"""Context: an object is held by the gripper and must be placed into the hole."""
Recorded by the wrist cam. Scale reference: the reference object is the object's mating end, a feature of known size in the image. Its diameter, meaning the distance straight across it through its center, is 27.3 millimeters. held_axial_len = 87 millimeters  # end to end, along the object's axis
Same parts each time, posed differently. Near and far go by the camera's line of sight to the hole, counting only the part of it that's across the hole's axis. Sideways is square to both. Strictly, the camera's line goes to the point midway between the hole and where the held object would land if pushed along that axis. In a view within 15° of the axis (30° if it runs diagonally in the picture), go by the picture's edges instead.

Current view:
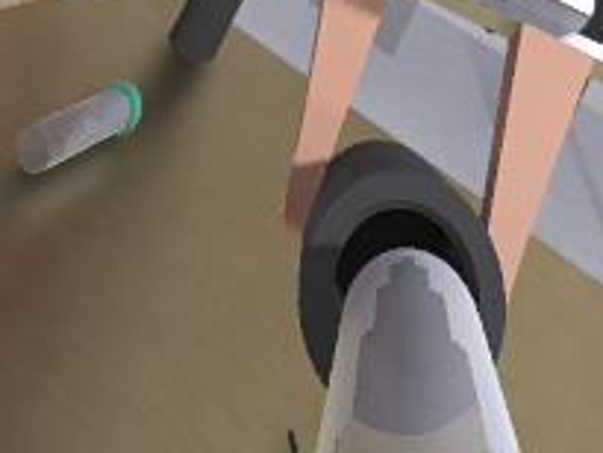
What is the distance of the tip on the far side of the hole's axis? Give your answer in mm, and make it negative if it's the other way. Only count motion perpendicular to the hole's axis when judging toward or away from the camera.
+2.6

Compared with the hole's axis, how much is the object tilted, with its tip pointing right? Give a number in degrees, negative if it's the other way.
+6

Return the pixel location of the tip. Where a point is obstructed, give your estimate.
x=410, y=333

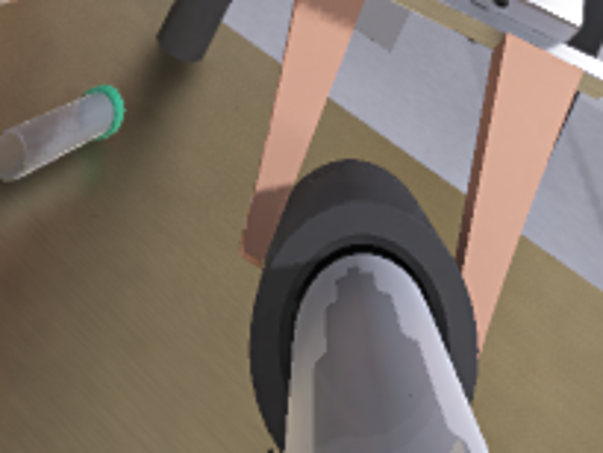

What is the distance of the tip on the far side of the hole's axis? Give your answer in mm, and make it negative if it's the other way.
0.0

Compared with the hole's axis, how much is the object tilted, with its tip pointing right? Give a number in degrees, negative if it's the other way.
0

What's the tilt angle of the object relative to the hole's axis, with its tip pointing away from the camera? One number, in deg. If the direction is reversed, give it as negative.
0

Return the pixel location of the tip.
x=364, y=340

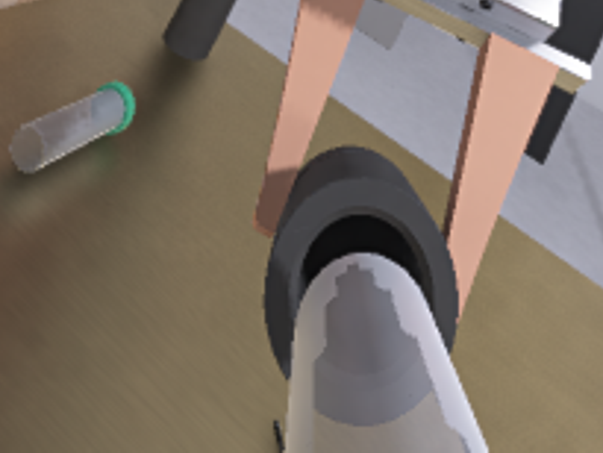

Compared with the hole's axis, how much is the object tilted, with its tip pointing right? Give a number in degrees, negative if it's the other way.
0

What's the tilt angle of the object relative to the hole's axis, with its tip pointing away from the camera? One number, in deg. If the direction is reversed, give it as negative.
0

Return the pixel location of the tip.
x=363, y=338

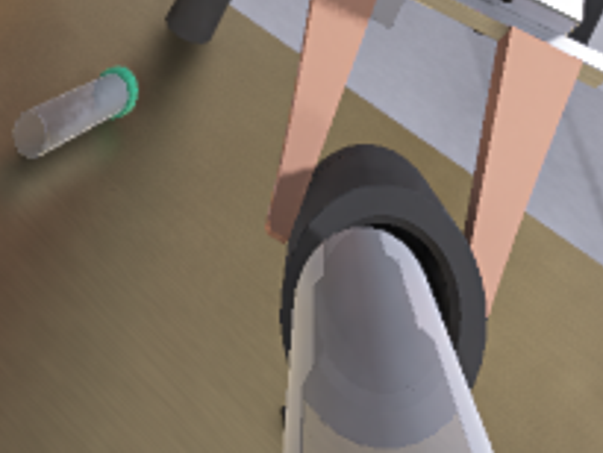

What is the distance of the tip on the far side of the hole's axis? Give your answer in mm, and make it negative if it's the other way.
-5.8

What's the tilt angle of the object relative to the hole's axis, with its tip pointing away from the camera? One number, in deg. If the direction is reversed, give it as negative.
-2

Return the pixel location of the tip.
x=362, y=308

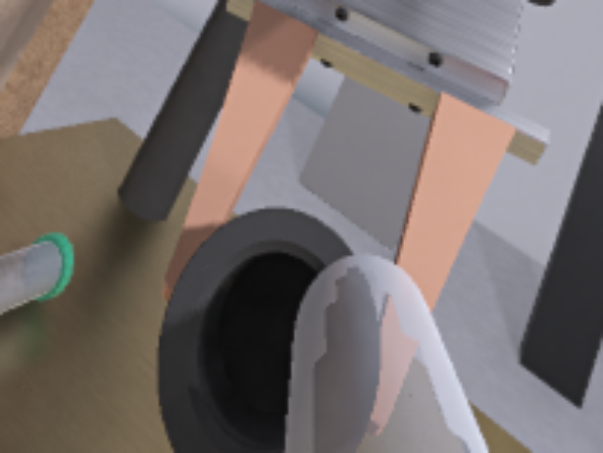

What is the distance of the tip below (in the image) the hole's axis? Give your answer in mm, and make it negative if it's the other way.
-1.2

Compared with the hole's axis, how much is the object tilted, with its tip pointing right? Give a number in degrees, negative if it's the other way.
0

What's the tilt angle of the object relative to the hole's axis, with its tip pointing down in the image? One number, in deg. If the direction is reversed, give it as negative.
-13

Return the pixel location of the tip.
x=364, y=340
